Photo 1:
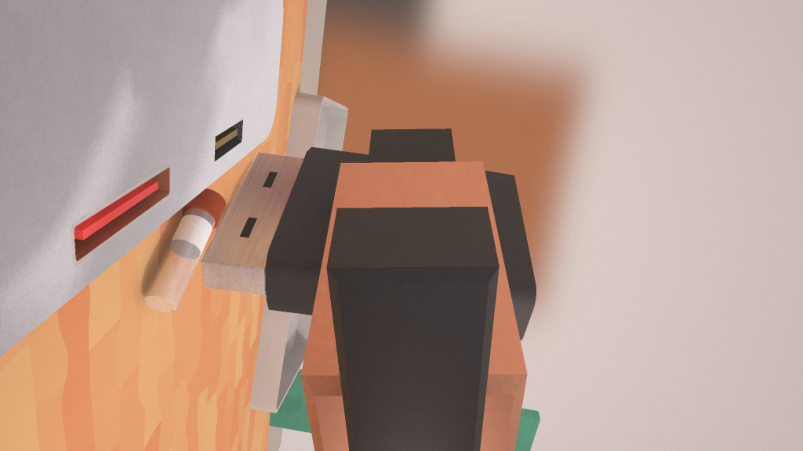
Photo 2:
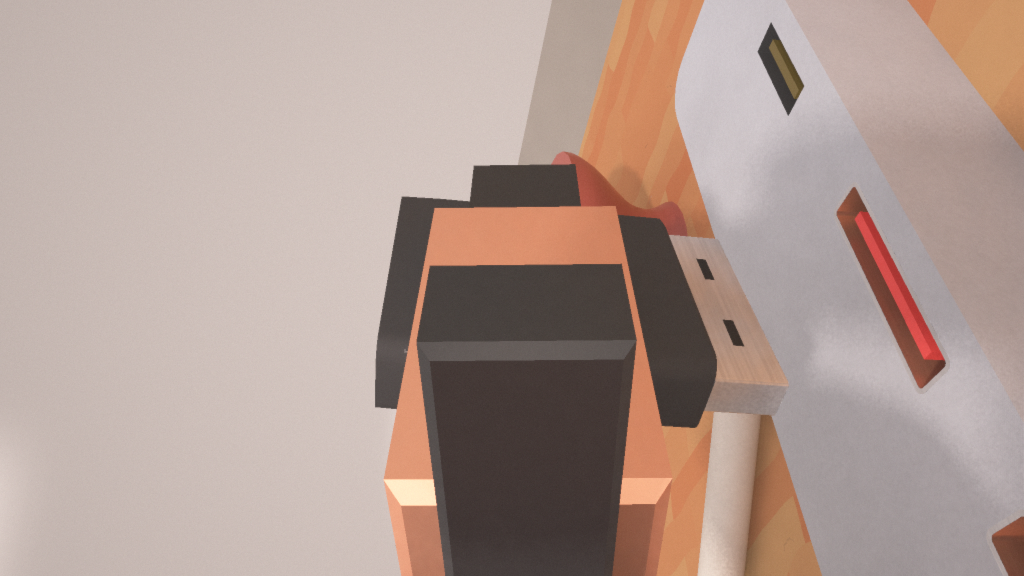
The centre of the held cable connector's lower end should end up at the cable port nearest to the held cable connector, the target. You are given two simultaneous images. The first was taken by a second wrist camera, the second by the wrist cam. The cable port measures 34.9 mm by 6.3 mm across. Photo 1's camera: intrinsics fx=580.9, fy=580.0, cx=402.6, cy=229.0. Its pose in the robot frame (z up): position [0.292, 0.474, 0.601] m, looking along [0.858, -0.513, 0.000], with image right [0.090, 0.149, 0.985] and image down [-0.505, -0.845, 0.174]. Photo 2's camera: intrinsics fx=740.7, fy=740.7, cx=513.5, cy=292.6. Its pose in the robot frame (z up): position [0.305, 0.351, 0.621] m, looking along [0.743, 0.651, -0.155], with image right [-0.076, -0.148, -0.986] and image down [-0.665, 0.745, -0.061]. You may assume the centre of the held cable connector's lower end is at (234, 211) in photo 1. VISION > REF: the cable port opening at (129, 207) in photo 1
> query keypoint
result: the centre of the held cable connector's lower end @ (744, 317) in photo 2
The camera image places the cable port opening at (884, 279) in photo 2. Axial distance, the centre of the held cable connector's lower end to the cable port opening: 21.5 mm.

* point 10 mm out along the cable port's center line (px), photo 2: (822, 275)
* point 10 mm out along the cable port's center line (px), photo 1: (181, 217)
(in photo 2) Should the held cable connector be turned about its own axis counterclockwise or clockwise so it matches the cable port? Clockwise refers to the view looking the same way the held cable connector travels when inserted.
clockwise
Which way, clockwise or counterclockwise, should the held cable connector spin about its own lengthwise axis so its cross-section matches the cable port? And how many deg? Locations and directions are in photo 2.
clockwise, 13.7°
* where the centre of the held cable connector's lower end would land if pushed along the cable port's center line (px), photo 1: (115, 190)
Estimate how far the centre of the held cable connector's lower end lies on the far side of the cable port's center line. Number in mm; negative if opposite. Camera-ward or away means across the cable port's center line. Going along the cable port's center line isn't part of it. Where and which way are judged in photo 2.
+1
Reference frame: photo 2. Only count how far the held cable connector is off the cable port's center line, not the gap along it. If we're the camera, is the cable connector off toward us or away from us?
away from us
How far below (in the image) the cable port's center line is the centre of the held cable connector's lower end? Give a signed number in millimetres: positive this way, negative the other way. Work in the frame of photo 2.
+7
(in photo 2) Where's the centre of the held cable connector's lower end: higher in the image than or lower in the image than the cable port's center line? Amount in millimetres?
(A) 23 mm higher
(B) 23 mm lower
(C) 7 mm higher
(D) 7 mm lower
D
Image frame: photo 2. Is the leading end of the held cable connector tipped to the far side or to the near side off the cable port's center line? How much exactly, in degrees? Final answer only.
near side, 2.9°
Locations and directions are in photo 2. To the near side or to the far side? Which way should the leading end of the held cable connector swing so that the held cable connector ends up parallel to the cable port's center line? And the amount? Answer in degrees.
far side, 2.9°
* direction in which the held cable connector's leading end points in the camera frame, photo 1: [-0.99, -0.13, -0.03]
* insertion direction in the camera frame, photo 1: [-0.98, -0.17, 0.00]
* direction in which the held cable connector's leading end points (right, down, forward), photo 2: [0.99, 0.08, 0.10]
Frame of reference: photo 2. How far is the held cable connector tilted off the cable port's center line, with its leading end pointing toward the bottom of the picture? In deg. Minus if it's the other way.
+0.8
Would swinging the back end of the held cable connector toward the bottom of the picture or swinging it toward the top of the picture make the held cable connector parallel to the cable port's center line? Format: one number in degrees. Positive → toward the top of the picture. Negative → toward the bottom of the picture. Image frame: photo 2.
-0.8
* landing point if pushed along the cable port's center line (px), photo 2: (878, 325)
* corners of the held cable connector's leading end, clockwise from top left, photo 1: (258, 151), (258, 175), (203, 288), (200, 260)
